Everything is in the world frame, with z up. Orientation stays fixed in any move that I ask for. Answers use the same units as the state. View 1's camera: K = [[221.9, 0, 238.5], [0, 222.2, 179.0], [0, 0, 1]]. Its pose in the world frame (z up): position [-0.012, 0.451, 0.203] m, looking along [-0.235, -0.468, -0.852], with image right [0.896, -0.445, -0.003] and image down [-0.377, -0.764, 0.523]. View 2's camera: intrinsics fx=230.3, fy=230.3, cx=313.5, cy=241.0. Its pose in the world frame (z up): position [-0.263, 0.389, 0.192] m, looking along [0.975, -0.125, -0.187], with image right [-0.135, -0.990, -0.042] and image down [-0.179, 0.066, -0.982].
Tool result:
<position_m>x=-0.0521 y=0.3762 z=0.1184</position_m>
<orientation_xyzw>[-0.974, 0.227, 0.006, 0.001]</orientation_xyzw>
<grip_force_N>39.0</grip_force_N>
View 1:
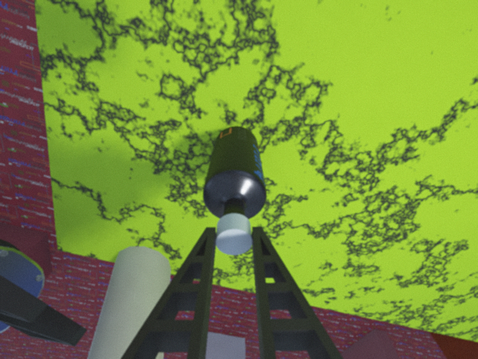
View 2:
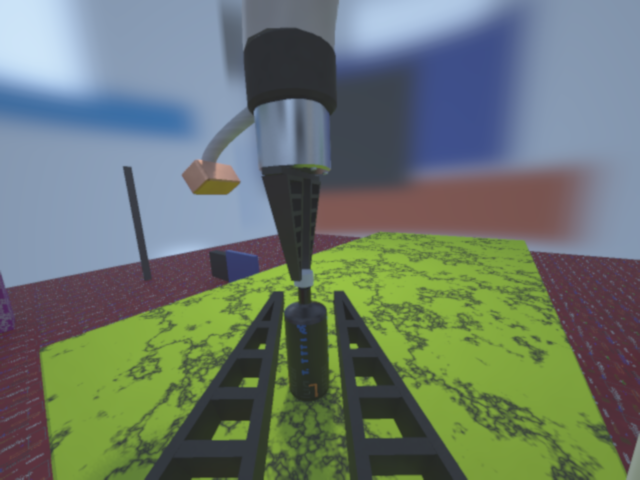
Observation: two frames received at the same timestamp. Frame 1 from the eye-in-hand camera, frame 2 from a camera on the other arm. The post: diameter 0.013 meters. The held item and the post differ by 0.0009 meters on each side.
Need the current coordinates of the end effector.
x=-0.0521 y=0.3762 z=0.1184
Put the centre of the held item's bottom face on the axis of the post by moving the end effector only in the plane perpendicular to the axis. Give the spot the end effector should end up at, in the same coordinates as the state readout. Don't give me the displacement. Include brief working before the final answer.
Now at x=-0.0521 y=0.3762 z=0.1184
Move by x=-0.0001 y=-0.0002 z=0.0000
x: -0.0521 - 0.0001 = -0.0522
y: 0.3762 - 0.0002 = 0.3760
z: 0.1184 + 0.0000 = 0.1184
Final answer: x=-0.0522 y=0.3760 z=0.1184
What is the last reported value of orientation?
[-0.974, 0.227, 0.006, 0.001]
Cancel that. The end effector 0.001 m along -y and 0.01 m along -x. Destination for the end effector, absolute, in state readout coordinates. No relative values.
x=-0.0621 y=0.3752 z=0.1184
